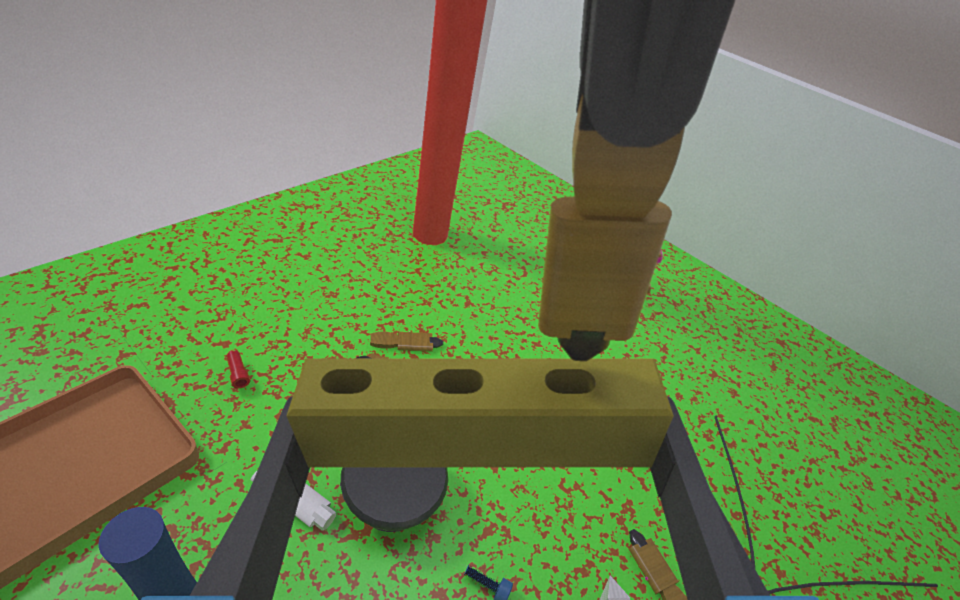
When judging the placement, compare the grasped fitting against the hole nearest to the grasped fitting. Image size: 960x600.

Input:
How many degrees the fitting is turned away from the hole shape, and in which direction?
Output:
4° clockwise
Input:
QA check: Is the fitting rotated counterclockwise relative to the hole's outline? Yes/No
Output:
No
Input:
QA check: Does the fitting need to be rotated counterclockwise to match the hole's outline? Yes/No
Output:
Yes
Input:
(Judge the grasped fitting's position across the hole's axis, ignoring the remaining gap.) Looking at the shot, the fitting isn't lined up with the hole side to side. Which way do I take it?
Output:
Left
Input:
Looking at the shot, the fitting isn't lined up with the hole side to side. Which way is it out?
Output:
Right
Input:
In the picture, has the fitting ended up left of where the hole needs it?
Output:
No
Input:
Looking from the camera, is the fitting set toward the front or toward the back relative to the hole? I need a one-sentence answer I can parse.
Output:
It is set toward the back.
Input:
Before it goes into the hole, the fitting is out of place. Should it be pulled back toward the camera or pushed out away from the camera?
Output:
Pulled back
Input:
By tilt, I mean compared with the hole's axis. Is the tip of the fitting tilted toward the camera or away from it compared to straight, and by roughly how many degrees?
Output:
Away from the camera, 4°
